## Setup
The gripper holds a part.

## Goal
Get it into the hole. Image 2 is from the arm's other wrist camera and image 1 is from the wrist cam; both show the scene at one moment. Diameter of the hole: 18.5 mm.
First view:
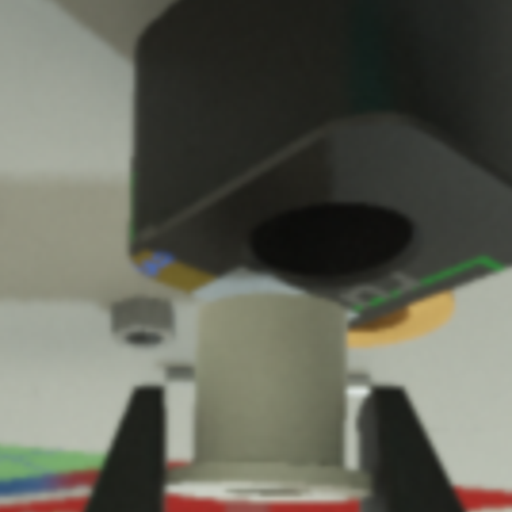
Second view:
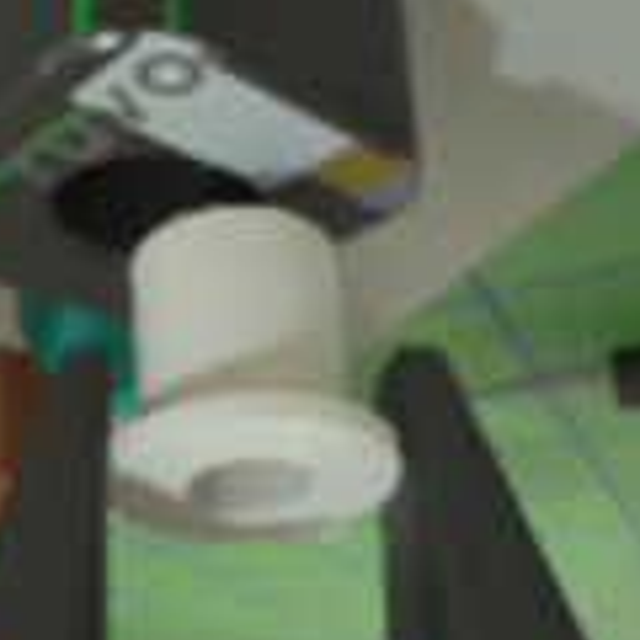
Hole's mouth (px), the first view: [330, 249]
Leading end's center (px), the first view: [271, 315]
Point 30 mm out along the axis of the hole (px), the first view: [341, 508]
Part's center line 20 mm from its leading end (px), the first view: [268, 488]
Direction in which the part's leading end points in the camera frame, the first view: [0.03, -0.99, 0.15]
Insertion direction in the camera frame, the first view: [0.01, -0.96, 0.28]
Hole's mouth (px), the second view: [154, 216]
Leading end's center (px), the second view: [232, 268]
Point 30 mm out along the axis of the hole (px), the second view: [158, 542]
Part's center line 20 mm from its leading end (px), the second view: [250, 481]
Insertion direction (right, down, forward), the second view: [-0.01, -0.94, 0.35]
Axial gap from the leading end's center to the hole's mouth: 6.8 mm
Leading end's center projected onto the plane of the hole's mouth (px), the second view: [229, 198]
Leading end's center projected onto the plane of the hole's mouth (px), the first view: [270, 261]

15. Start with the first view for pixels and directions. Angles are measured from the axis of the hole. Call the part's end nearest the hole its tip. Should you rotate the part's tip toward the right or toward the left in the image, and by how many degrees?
Toward the left, 3°

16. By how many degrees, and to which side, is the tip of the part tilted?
3° to the right

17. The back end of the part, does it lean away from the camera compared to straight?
Yes

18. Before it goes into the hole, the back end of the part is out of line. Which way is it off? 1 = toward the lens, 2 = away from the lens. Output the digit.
2

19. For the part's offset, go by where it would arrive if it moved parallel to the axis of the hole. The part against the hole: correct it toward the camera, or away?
toward the camera

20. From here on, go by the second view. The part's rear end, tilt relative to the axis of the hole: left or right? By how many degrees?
Right, 2 deg

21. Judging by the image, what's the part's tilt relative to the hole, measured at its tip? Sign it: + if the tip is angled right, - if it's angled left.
-2°
